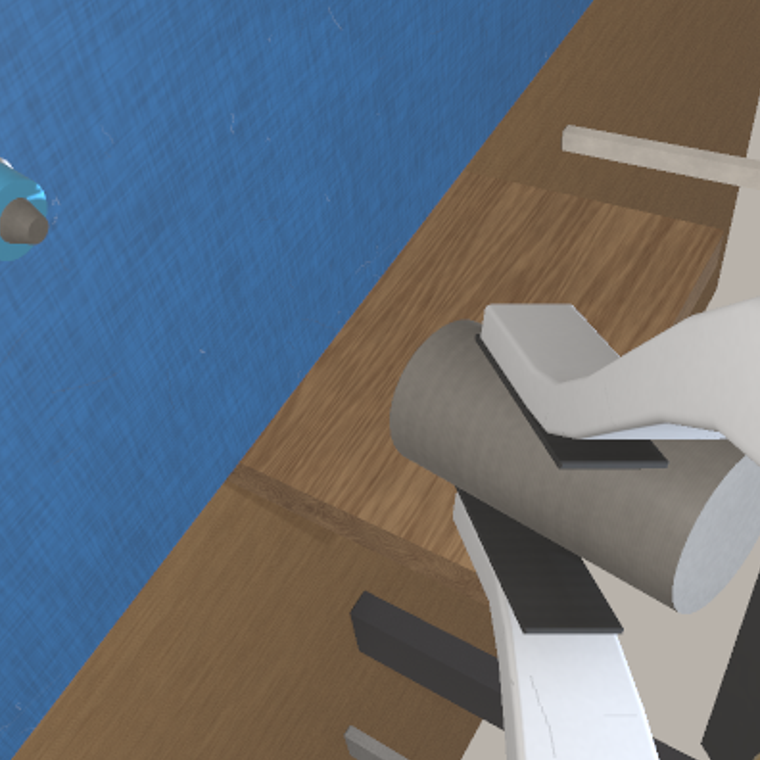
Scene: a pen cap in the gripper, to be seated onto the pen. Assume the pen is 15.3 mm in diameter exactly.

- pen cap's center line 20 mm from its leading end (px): [581, 458]
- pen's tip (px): [38, 230]
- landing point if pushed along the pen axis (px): [59, 220]
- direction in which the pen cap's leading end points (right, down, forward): [-0.59, -0.37, 0.72]
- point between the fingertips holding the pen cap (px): [504, 410]

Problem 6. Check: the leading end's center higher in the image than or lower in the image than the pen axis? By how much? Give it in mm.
3 mm higher

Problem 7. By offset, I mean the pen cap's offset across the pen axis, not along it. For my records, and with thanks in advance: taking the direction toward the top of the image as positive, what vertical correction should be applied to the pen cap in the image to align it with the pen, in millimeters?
-3 mm

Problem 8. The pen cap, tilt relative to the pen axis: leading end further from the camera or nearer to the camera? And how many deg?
17° further
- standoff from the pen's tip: 67 mm

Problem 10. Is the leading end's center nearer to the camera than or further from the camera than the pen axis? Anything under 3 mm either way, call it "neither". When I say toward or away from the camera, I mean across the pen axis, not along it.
further

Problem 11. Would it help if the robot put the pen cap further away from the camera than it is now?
No
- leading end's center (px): [440, 390]
